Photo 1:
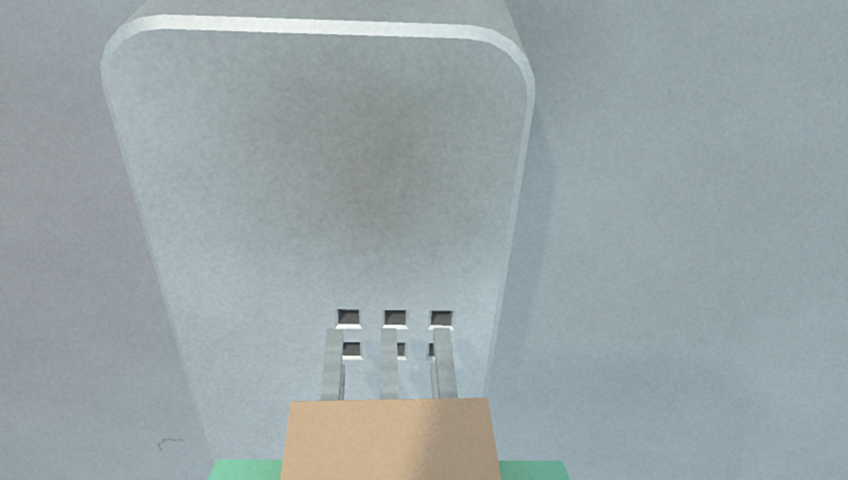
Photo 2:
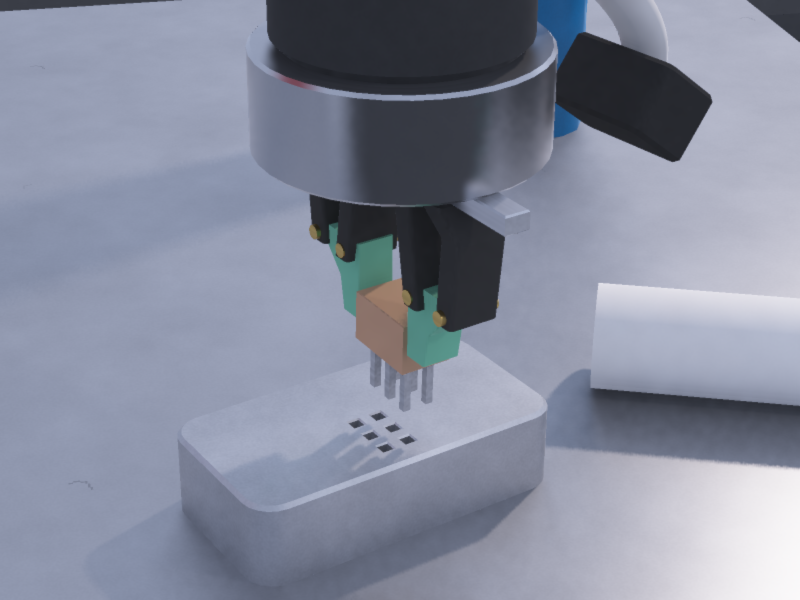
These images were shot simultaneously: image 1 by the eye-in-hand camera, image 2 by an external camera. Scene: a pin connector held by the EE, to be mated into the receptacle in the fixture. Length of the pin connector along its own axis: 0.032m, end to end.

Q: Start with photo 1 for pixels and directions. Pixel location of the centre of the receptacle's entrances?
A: [394, 335]
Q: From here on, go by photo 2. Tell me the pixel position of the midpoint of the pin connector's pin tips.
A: [400, 392]
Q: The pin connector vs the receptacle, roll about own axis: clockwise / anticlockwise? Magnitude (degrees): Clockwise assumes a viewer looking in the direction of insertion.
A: 0 degrees
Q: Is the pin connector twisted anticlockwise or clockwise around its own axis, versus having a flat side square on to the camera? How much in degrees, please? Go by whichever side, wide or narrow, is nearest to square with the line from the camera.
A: 35 degrees anticlockwise
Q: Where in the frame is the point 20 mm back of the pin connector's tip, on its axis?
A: [402, 336]
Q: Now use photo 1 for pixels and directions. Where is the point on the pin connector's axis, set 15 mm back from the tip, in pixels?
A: [389, 434]
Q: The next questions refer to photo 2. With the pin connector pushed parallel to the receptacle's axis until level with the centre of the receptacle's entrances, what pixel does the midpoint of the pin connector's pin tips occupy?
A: [400, 422]
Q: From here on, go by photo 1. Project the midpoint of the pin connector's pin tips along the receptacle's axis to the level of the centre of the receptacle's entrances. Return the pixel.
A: [389, 304]
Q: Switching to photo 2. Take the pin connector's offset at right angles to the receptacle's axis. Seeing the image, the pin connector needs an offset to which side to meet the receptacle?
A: The left
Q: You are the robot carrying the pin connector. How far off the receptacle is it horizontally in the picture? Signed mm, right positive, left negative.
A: +5.7 mm
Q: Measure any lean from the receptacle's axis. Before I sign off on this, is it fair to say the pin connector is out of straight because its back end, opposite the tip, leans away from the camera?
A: No
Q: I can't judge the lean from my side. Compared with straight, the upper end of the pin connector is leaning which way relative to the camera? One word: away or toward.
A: toward
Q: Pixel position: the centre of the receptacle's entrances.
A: [381, 430]
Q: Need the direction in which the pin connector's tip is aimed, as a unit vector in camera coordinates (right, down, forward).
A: [-0.03, 0.87, 0.49]
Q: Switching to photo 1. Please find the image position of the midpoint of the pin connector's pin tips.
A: [388, 351]
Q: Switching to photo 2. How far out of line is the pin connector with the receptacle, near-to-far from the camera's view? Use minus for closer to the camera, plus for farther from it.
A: +5.0 mm
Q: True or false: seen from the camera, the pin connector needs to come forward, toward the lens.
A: True
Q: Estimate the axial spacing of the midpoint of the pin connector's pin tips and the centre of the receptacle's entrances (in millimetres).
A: 10.5
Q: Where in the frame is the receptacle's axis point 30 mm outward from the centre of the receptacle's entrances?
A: [382, 344]
